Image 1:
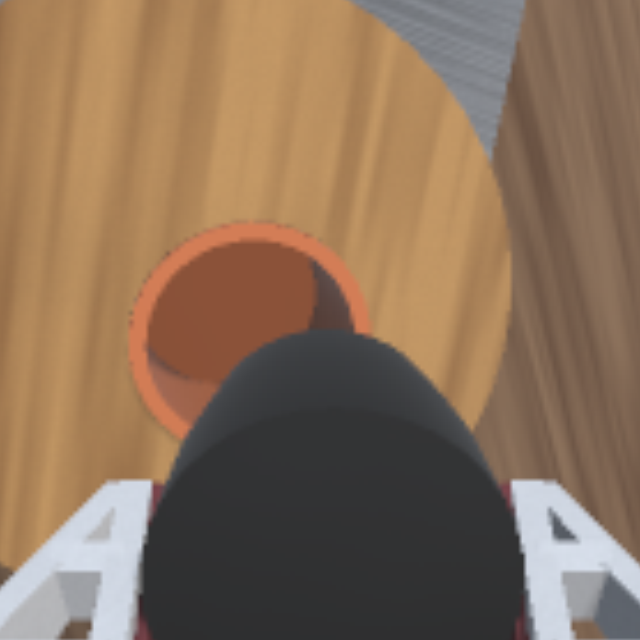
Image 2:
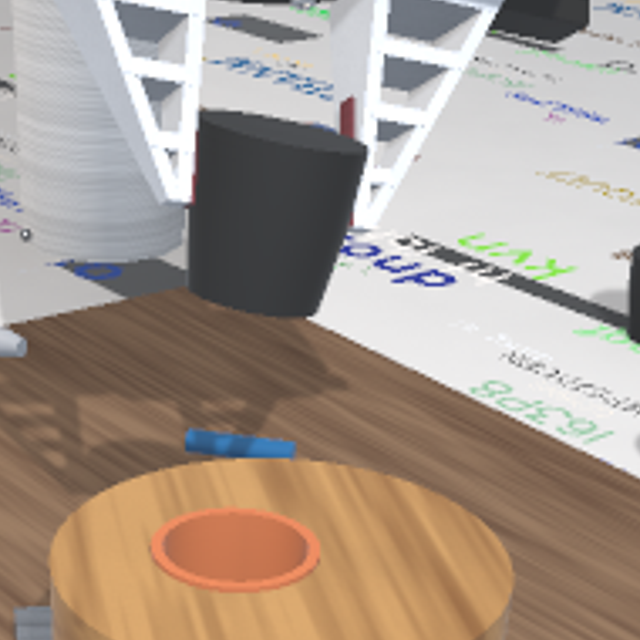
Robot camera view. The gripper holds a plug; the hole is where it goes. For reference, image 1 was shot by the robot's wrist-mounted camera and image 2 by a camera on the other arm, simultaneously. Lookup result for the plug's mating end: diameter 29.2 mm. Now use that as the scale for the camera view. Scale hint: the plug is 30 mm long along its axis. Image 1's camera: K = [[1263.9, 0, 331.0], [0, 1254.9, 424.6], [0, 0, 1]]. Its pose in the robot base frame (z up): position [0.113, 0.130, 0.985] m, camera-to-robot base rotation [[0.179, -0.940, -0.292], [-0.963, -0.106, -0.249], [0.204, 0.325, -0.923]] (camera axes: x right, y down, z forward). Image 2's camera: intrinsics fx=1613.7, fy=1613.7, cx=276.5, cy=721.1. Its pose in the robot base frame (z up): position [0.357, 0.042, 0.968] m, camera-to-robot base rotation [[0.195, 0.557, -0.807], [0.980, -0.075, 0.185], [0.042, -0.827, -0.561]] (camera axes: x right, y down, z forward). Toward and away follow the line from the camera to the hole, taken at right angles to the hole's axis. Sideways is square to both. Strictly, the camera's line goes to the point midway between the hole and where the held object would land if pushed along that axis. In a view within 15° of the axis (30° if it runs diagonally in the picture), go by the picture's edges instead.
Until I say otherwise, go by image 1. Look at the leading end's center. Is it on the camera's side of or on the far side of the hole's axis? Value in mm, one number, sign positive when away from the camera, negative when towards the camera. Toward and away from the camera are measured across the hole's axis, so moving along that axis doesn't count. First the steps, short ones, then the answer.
Image 1: leading end at [326, 443], hole at [251, 343]
Image 2: leading end at [252, 297], hole at [235, 546]
Let g be the gap along the axis, d the offset away from image 1's camera, and s the offset to the right in image 1
s ≈ 1.8 mm
In image 1 it looks 12.6 mm out along the axis: 0.3 g + 0.95 d - 0.02 s = 12.6
In image 2 it looks 45.5 mm out along the axis: 0.88 g + 0.31 d - 0.35 s = 45.5
Solving: g = 53.7 mm, d = -3.7 mm
Answer: -3.7
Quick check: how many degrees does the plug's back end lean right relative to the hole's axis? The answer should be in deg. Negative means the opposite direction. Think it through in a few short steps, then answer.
Leading end at [326, 443]
20 mm back along its center line: [330, 532]
If it were straight, that would be at [371, 520]
The difference has a component of 41.7 px left
At about 11.43 px/mm, that's 41.7 / 11.43 = 3.6 mm
Its back end leans asin(3.6 / 20) = 10° that way, so its leading end points right
Answer: -10
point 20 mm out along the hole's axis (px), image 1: [274, 384]
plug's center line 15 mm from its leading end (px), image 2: [267, 214]
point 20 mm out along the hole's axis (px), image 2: [238, 456]
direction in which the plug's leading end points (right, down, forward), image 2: [-0.19, 0.87, 0.46]
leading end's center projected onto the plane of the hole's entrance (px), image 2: [243, 555]
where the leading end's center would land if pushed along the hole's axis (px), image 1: [250, 316]
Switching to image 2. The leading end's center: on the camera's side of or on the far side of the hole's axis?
camera's side
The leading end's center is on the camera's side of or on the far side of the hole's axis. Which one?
camera's side
